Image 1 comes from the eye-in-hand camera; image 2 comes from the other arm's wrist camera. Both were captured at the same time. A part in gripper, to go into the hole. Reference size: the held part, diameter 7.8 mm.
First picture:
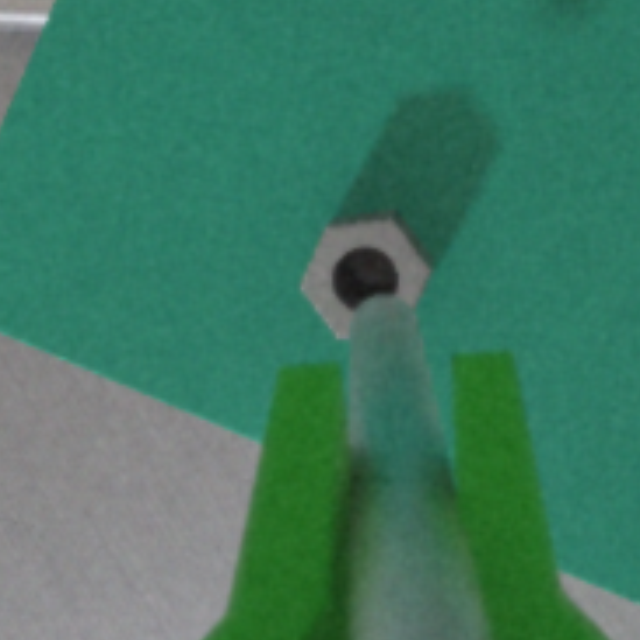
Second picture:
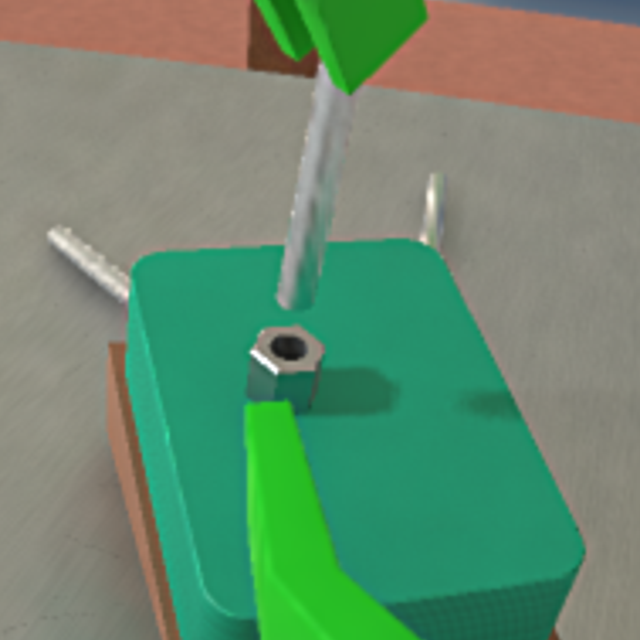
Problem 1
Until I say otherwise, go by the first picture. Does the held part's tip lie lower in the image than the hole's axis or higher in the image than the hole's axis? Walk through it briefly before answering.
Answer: Tip at [384, 329], hole at [365, 279]
Gap along the axis ≈ 17.5 mm
Pushed straight in, it lands at [391, 307]
Its miss has a component of 27.5 px down in the image
Scale that way ≈ 8.06 px/mm
Offset = 27.5 / 8.06 = 3.4 mm
Answer: Lower

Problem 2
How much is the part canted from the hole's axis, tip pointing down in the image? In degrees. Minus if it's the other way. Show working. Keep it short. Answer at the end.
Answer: Tip at [384, 329]
50 mm back along its center line: [395, 432]
If it were straight, that would be at [353, 419]
The difference has a component of 13.6 px down in the image
At about 11.67 px/mm, that's 13.6 / 11.67 = 1.2 mm
Its back end leans asin(1.2 / 50) = 1° that way, so its tip points up in the image
Answer: -1

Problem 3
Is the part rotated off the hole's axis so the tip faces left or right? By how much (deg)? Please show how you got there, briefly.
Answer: Tip at [384, 329]
50 mm back along its center line: [395, 432]
If it were straight, that would be at [353, 419]
The difference has a component of 42.2 px right
At about 11.74 px/mm, that's 42.2 / 11.74 = 3.6 mm
Its back end leans asin(3.6 / 50) = 4° that way, so its tip points left
Answer: Left, 4 degrees
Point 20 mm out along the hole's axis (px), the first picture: [354, 302]
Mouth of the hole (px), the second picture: [288, 347]
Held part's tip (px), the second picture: [295, 297]
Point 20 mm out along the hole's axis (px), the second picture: [300, 273]
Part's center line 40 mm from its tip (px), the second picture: [327, 138]
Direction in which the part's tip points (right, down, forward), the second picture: [-0.10, 0.76, 0.65]
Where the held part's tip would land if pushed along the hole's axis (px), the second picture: [285, 362]

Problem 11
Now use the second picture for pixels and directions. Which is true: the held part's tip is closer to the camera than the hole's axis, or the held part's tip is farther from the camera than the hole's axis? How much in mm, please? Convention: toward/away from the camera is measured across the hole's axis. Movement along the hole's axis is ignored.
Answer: Closer, 4.7 mm

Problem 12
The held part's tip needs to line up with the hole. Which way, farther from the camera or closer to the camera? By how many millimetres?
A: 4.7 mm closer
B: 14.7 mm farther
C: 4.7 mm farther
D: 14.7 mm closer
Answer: C
